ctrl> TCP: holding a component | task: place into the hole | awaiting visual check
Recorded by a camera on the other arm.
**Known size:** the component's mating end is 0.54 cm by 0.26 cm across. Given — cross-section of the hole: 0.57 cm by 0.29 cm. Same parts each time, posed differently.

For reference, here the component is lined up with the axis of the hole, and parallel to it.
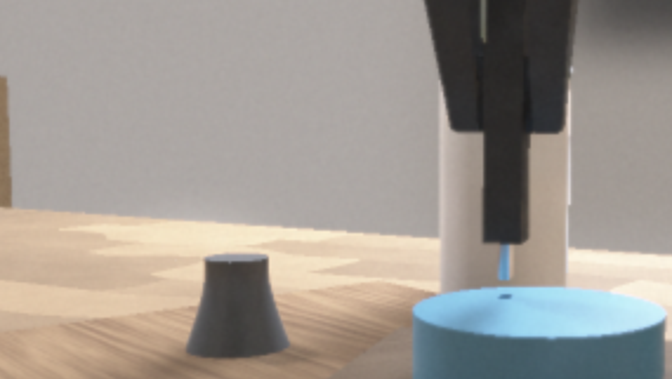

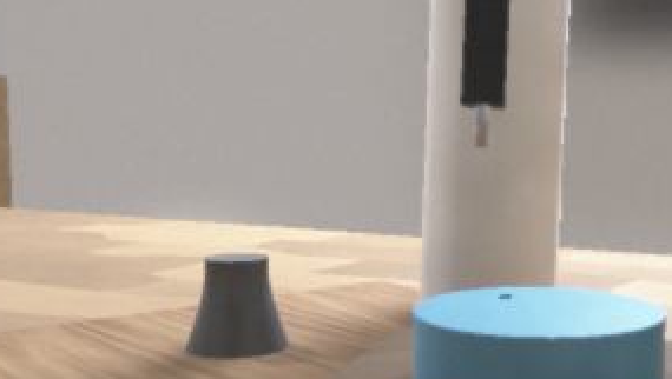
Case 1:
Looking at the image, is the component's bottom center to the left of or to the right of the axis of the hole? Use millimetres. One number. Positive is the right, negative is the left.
-5.4
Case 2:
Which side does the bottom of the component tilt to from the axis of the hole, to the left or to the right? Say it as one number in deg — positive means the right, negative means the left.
-2
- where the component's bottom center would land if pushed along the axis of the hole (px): (479, 318)

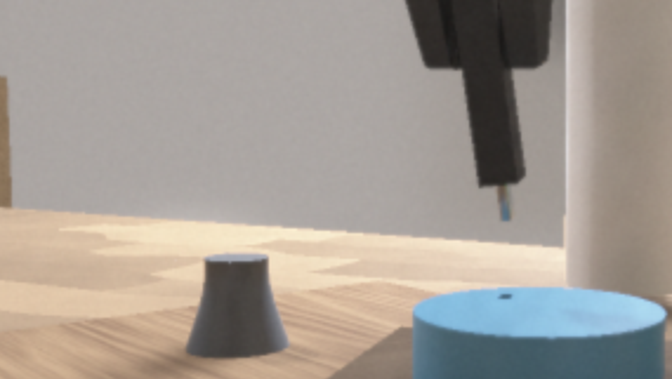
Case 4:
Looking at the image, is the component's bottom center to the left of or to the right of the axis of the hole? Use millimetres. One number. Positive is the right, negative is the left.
0.4
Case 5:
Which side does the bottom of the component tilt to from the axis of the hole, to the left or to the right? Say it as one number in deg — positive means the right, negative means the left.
8
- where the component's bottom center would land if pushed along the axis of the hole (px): (507, 300)

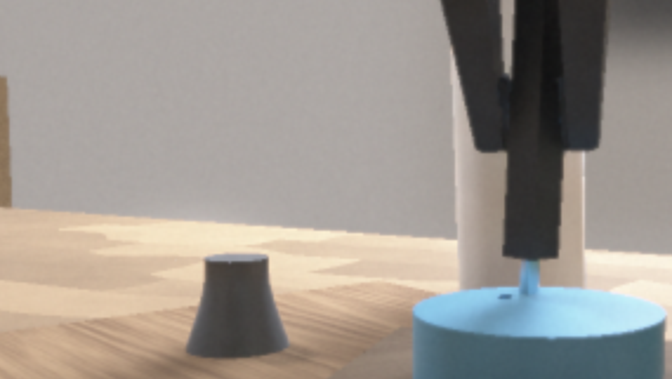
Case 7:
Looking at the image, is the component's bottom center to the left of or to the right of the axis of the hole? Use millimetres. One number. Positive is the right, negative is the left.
5.4
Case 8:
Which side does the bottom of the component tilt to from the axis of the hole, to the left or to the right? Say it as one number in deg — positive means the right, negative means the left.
-2
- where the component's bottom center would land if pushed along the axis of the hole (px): (528, 294)

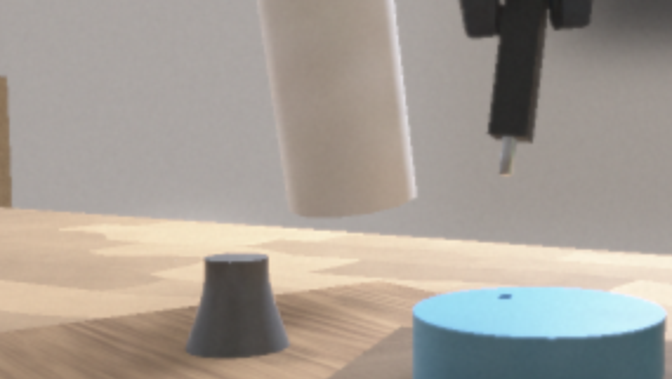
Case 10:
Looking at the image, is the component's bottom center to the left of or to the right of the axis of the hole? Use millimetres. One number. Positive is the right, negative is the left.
-0.1
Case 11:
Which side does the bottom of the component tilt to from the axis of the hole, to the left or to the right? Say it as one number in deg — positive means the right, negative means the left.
-6
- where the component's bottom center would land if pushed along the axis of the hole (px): (504, 296)

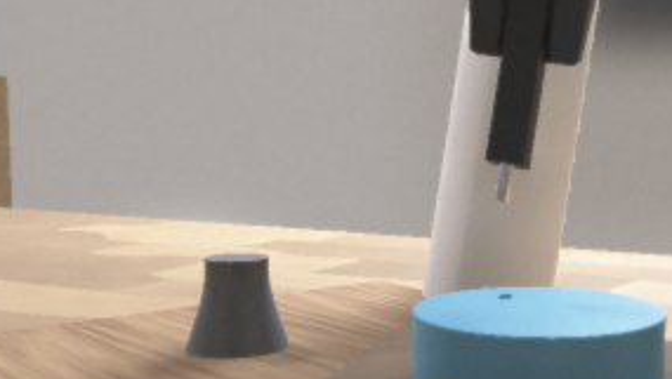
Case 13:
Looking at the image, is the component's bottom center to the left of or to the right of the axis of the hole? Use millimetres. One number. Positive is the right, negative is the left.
-1.0
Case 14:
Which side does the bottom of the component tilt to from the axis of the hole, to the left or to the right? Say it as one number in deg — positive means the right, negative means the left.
-8
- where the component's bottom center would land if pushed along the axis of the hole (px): (500, 294)

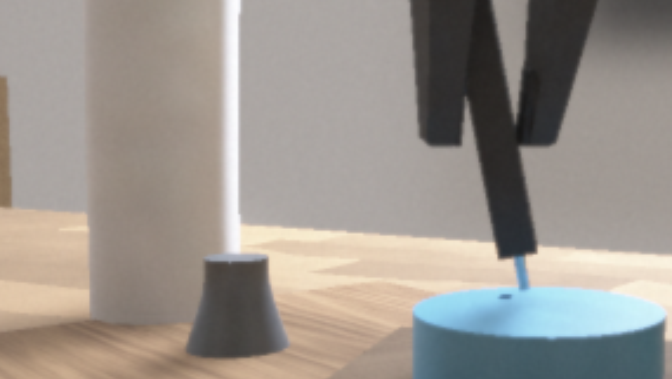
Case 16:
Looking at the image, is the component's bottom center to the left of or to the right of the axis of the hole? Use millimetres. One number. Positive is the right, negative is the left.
4.4
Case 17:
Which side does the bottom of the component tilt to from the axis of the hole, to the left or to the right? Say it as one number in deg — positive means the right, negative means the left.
11
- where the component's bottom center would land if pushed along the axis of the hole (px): (524, 297)
